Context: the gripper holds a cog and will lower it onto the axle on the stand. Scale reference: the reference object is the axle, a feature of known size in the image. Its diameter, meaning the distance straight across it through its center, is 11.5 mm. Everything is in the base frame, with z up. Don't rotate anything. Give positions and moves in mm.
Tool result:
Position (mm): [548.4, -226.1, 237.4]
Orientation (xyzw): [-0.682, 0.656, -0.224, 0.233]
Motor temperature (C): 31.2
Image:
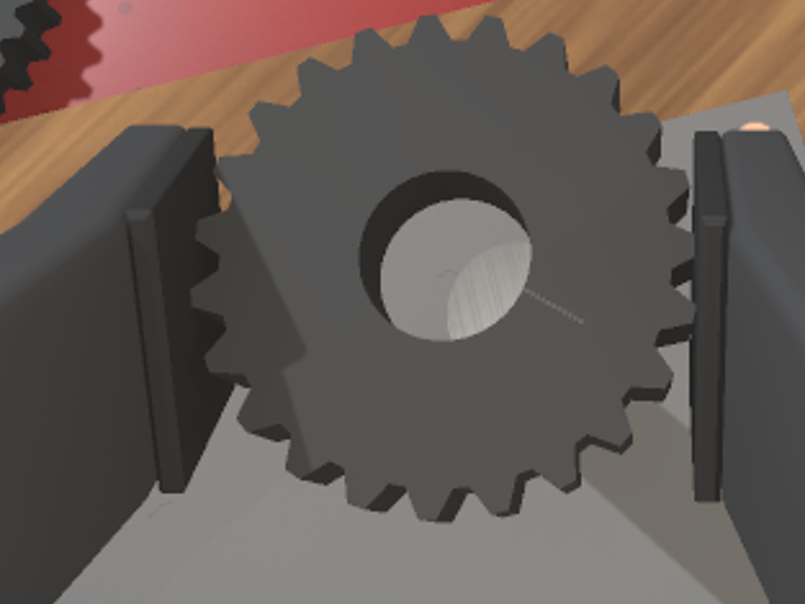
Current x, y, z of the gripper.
[548.4, -226.1, 237.4]

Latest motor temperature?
31.2 C
